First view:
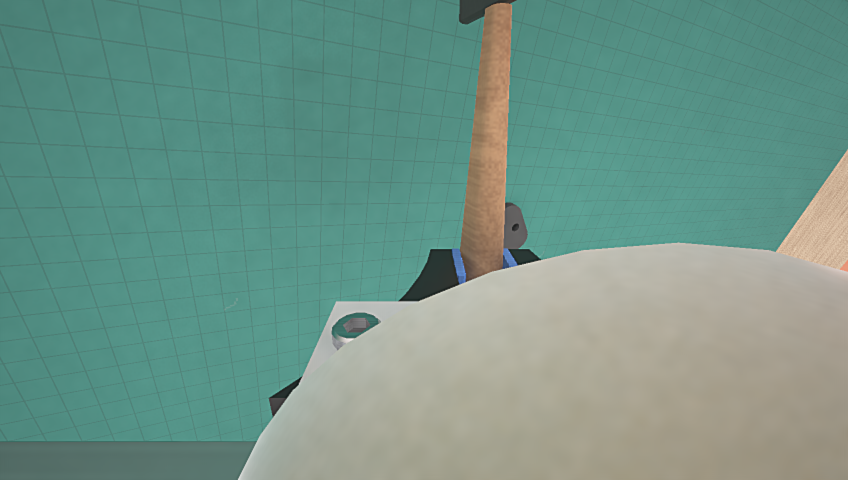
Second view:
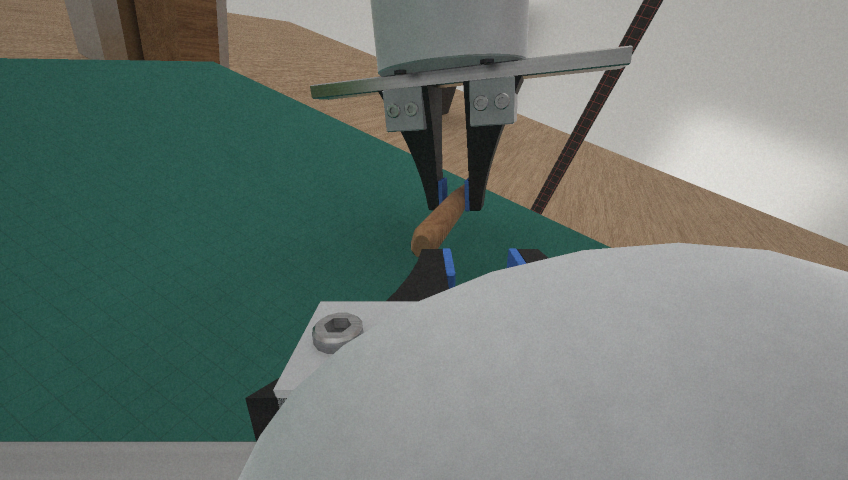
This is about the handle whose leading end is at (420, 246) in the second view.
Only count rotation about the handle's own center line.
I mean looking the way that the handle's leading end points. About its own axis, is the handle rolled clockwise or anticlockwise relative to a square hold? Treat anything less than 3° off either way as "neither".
anticlockwise
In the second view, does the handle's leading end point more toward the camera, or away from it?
toward
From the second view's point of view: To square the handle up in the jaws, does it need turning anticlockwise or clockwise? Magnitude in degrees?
anticlockwise, 20°
